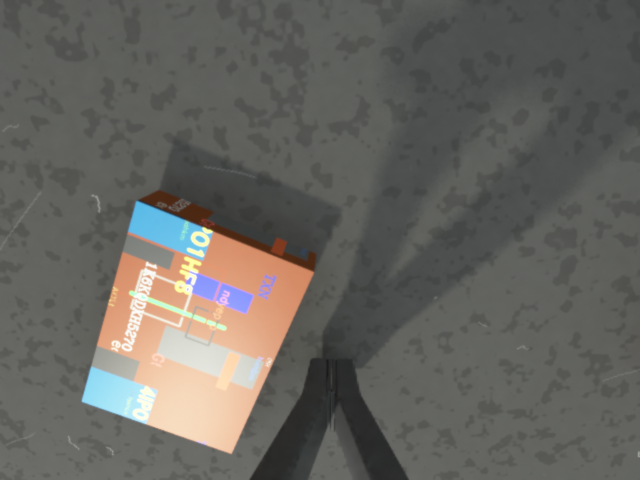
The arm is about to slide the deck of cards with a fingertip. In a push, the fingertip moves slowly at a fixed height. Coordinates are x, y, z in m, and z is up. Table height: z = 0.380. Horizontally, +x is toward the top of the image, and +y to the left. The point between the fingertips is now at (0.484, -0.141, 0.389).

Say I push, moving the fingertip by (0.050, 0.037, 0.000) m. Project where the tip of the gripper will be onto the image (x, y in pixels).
(238, 269)

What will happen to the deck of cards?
It slides, and turns counterclockwise by about 35° (seen from above).
